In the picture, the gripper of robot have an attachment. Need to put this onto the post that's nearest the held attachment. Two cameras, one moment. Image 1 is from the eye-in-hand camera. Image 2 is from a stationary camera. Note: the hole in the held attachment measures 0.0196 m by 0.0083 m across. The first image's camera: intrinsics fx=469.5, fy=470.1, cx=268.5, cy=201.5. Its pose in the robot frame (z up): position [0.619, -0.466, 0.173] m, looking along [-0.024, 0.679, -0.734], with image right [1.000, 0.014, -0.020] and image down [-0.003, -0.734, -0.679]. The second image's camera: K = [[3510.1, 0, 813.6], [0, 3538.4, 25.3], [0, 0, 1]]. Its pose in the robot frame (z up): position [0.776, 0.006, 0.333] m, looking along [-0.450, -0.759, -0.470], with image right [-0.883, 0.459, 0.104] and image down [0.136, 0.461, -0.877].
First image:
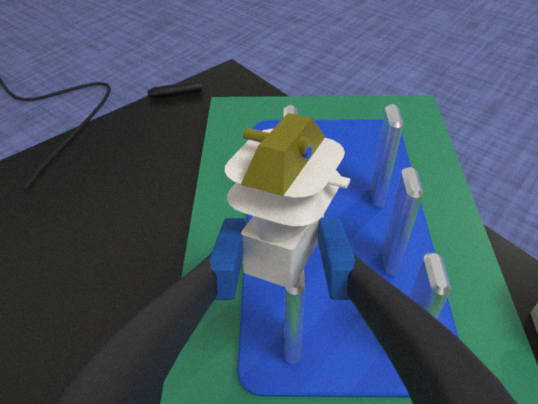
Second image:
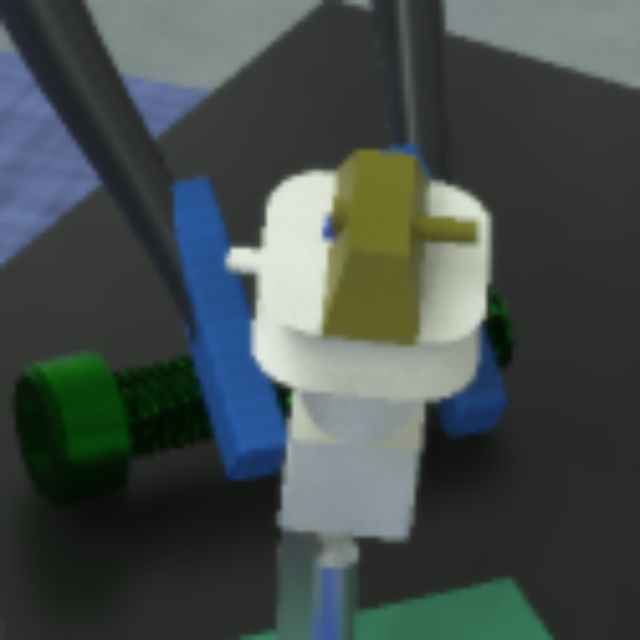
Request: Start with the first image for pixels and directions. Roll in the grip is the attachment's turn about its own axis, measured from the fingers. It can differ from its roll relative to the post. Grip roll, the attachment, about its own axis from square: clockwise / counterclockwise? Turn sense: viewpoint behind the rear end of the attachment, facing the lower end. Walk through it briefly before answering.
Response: Across its lower end, its midline runs from (261, 245) to (308, 260)
Square in the fingers, that would run from (258, 252) to (310, 252)
So it's rolled about 24° clockwise
=> Clockwise
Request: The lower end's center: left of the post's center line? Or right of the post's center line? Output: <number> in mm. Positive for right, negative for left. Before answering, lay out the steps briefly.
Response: Lower end at (284, 252), post at (294, 270)
Gap along the axis ≈ 9.6 mm
Pushed straight on, it lands at (284, 268)
Its miss has a component of 10.5 px left
Scale that way ≈ 2.8 px/mm
Offset = 10.5 / 2.8 = 3.8 mm
=> -3.8
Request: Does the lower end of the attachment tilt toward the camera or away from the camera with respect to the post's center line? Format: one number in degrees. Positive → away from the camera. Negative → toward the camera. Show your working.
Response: If it were straight, the attachment would be seen about 37° from end-on
It's seen about 46° from end-on
Its rear end leans 46 - 37 = 9° away from the camera, so its lower end points toward the camera
=> -9
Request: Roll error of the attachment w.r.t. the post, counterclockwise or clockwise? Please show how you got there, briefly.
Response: Across its lower end, its midline runs from (261, 245) to (308, 260)
Matched to the post, that would run from (258, 252) to (310, 252)
So it's rolled about 24° clockwise
=> Clockwise
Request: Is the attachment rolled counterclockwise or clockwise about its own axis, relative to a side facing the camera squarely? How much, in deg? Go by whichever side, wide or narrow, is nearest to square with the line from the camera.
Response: Clockwise, 23°
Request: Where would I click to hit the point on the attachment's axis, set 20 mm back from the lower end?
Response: (285, 206)
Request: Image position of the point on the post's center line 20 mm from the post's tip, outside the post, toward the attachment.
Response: (296, 235)
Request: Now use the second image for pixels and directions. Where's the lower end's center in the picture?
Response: (350, 460)
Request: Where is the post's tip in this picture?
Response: (320, 519)
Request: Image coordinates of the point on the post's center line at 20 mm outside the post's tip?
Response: (326, 401)
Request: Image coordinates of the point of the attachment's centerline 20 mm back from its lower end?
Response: (363, 354)
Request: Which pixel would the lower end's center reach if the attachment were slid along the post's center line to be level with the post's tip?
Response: (347, 517)
